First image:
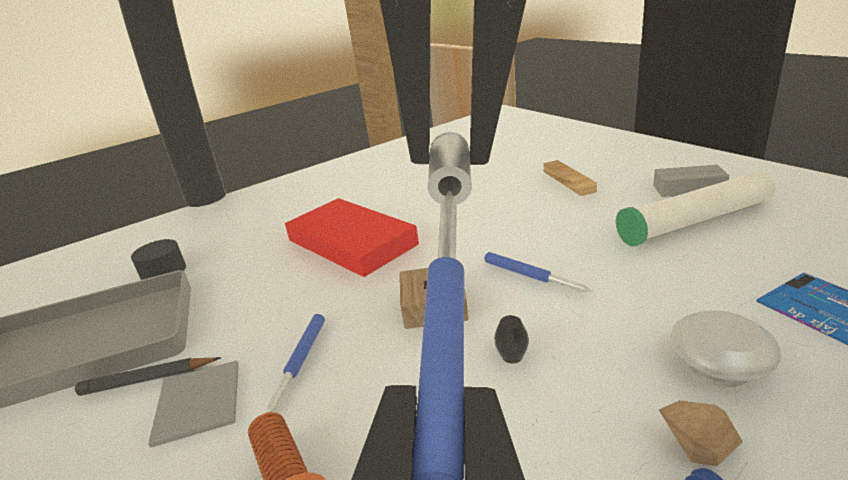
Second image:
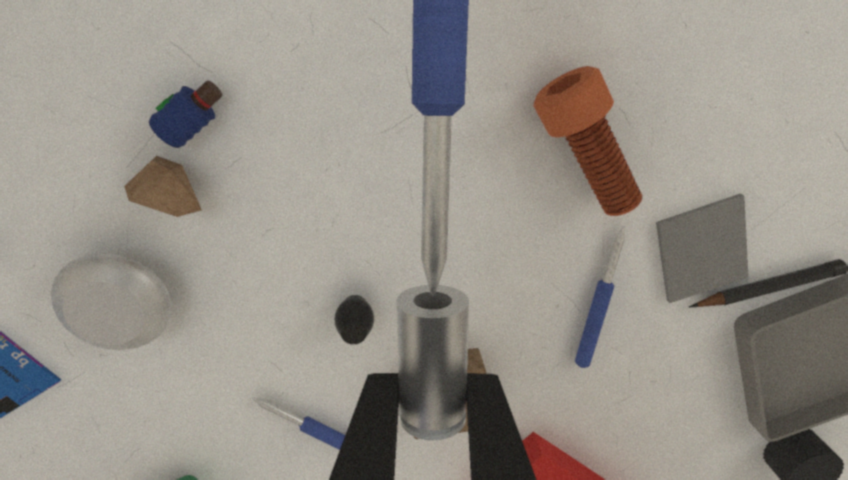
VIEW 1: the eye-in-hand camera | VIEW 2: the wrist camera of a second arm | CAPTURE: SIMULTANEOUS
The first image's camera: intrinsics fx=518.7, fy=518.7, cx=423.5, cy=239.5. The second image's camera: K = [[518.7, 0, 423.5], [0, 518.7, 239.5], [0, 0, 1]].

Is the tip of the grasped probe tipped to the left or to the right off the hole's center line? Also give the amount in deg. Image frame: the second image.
1 degree left
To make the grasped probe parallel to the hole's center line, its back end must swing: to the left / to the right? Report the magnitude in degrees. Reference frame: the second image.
1 degree left
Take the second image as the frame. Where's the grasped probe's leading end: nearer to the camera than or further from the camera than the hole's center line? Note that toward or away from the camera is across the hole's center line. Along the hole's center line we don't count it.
Further
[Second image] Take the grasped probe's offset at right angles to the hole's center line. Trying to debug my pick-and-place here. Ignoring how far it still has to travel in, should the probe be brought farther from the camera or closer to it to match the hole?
Closer
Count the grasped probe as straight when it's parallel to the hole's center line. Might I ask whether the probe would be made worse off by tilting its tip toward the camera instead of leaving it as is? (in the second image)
Yes
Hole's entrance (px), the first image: (449, 186)
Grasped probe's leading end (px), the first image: (449, 191)
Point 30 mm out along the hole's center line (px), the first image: (450, 242)
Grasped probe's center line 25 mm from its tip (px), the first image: (447, 244)
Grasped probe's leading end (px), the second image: (432, 295)
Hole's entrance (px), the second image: (432, 300)
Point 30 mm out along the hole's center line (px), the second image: (432, 138)
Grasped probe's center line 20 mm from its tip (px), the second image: (435, 190)
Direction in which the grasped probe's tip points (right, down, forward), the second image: [-0.02, 0.97, 0.25]
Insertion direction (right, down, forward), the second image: [0.01, 0.94, 0.35]
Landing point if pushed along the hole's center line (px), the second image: (432, 296)
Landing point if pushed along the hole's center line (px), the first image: (449, 191)
